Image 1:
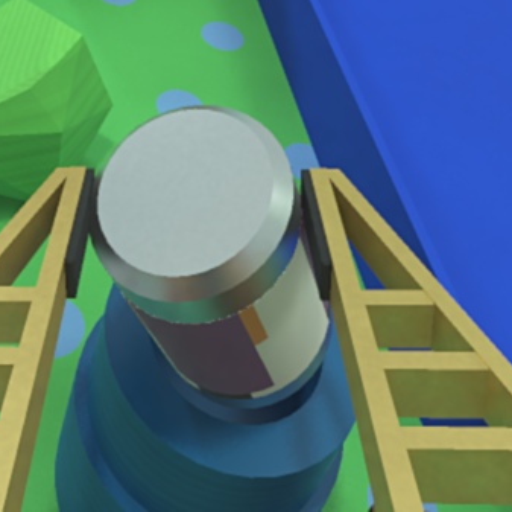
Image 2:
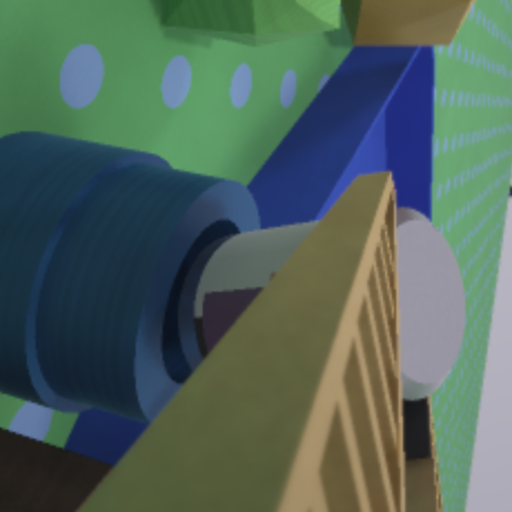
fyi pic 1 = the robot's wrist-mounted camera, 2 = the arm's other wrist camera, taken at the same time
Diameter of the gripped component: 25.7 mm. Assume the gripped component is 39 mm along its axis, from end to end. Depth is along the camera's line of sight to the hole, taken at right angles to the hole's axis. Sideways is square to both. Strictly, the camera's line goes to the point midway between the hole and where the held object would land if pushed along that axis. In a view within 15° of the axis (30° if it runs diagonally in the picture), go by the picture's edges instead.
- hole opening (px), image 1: (236, 333)
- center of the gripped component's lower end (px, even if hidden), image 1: (249, 318)
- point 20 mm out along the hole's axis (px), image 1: (270, 250)
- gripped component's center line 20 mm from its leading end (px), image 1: (219, 259)
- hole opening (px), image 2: (207, 299)
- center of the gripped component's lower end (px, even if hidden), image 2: (232, 312)
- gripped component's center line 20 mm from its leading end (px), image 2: (320, 306)
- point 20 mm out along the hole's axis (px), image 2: (314, 326)
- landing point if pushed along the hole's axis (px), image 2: (204, 305)
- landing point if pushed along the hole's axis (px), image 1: (240, 340)

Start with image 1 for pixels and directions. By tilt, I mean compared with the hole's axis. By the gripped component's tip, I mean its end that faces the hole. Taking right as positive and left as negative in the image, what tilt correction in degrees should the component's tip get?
-19°

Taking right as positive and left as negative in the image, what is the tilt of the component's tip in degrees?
19°

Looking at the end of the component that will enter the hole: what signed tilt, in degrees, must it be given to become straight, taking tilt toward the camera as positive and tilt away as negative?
22°

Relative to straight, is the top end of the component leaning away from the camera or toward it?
It leans 22 degrees toward the camera.

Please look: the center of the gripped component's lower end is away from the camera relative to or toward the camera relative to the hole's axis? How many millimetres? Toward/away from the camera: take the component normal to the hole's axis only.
0.7 mm toward

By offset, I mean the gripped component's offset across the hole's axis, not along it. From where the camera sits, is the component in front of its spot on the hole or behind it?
in front

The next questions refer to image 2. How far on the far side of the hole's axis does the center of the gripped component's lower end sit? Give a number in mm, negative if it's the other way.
-0.4
